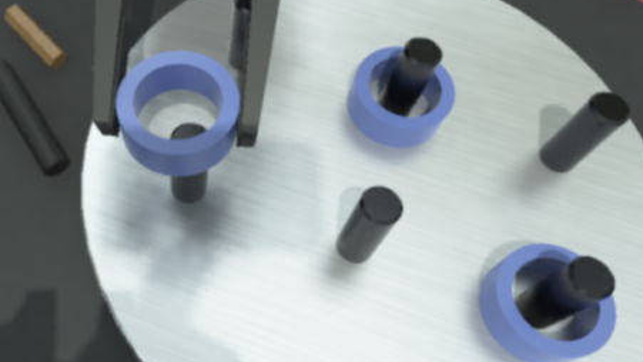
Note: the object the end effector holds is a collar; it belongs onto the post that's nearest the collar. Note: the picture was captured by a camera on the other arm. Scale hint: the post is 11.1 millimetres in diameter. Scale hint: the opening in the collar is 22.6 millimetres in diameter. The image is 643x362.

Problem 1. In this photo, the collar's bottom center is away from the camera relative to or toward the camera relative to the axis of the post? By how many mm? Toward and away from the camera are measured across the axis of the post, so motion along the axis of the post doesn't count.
away, 3.1 mm
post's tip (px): [190, 138]
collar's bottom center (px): [179, 125]
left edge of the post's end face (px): [173, 138]
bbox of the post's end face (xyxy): [173, 123, 208, 153]
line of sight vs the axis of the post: 30°
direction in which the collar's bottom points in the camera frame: [0.03, 0.47, 0.88]
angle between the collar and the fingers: 73°
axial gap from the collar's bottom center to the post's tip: 1.6 mm
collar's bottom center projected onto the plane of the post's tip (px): [179, 128]
